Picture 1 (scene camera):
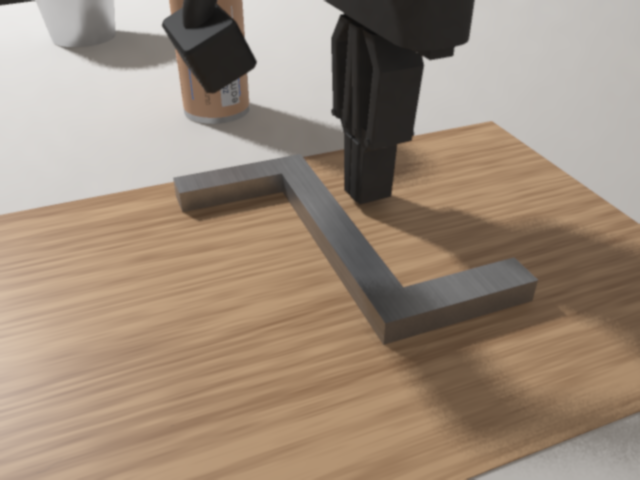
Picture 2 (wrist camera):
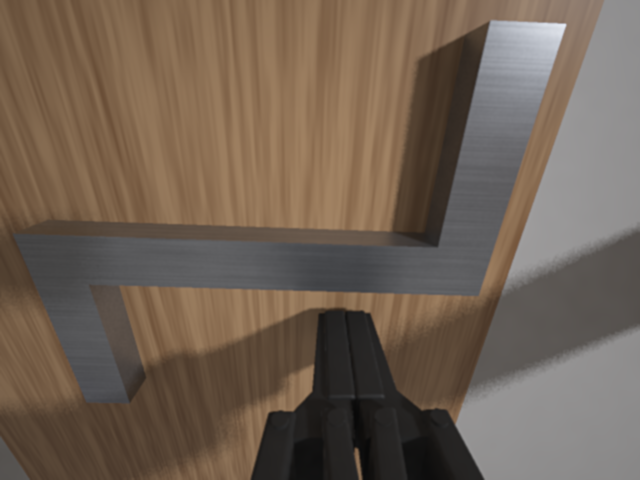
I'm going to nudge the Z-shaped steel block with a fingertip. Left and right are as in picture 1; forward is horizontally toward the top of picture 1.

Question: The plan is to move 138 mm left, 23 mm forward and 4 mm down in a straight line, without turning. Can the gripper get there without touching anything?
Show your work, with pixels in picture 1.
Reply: Path of the gripper's tip: (367, 191) to (155, 177)
Height above the table: 7 mm to 3 mm
After 16 mm, a finger hits the Z-shaped steel block at (318, 178).
Answer: No
